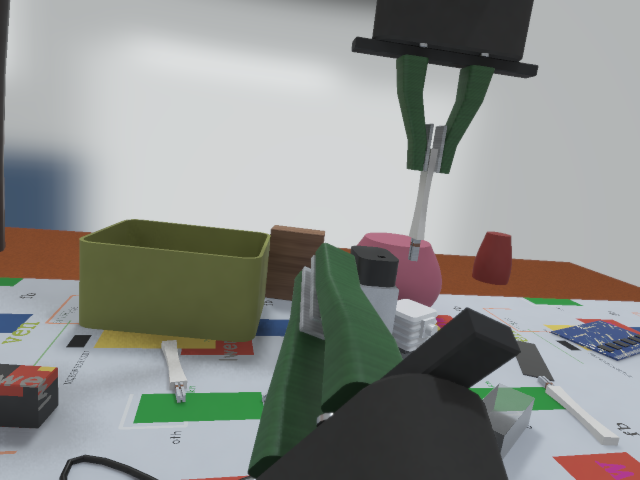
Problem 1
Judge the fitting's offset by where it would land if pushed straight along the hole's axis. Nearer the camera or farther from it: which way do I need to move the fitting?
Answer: Farther from it.

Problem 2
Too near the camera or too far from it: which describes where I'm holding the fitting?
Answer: Too near the camera.

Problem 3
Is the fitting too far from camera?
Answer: No

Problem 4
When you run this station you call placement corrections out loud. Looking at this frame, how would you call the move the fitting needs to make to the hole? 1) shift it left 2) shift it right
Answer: 1

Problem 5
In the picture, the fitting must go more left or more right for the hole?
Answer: More left
